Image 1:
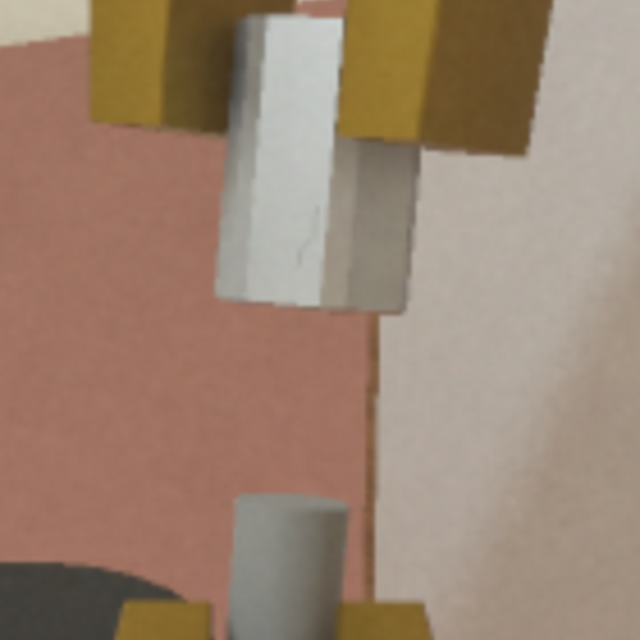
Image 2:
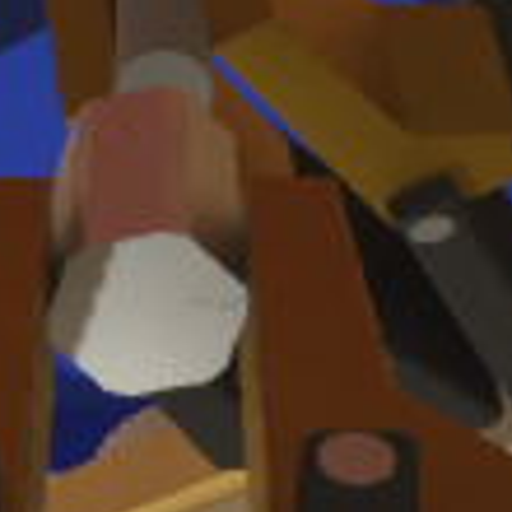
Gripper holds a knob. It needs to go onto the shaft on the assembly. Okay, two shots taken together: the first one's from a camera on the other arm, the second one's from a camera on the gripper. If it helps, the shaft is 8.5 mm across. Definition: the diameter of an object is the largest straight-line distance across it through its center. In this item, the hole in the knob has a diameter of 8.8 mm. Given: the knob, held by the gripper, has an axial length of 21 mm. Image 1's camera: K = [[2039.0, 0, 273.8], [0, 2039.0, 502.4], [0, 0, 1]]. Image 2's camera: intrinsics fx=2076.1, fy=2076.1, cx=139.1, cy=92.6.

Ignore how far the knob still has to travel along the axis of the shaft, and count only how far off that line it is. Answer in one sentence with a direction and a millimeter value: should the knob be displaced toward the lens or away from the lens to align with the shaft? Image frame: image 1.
It should be displaced 2.6 mm toward the lens.
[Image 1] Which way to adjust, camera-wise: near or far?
Near.
